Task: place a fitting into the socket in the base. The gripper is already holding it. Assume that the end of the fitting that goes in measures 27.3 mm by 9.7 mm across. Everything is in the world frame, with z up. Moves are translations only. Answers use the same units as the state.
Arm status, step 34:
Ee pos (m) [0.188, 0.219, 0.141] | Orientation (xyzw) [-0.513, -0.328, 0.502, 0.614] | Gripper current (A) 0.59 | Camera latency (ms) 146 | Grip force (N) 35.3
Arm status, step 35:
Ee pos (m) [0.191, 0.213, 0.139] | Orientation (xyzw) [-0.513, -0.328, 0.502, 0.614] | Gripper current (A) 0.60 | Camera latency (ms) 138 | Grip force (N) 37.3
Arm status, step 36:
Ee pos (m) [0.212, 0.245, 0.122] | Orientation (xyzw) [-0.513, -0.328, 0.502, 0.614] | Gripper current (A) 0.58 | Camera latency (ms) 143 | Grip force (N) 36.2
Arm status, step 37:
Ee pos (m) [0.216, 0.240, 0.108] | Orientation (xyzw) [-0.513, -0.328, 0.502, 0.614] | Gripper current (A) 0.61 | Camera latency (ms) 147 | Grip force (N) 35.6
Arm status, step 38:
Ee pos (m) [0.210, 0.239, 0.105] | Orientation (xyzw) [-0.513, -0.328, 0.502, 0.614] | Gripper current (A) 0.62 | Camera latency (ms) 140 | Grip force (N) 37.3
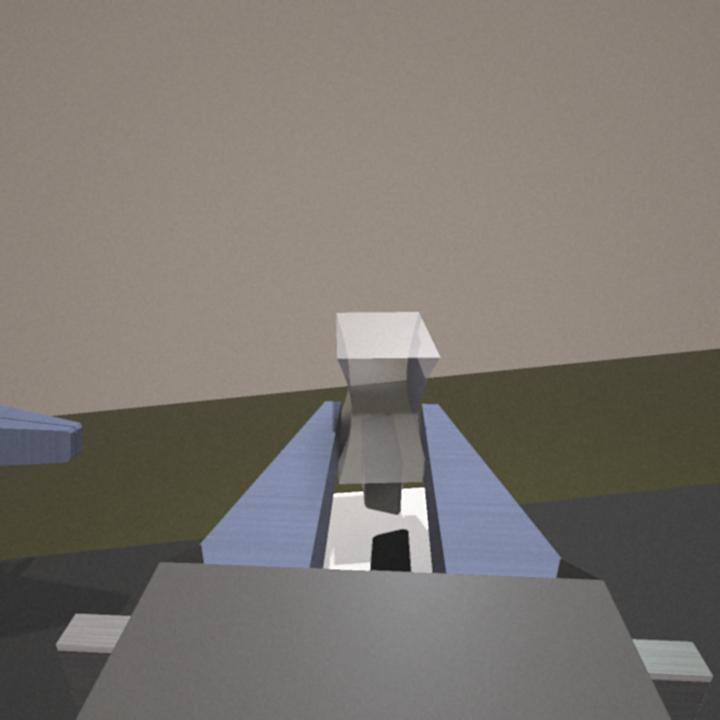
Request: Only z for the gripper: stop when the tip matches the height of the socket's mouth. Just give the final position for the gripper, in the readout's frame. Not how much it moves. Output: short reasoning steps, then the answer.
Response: Now at [0.210, 0.239, 0.105]
Move by [0.000, 0.000, -0.023]
x: 0.210 + 0.000 = 0.210
y: 0.239 + 0.000 = 0.239
z: 0.105 - 0.023 = 0.082
=> [0.210, 0.239, 0.082]

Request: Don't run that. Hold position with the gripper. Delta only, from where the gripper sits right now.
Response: [0.000, 0.000, 0.000]

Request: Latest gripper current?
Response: 0.62 A
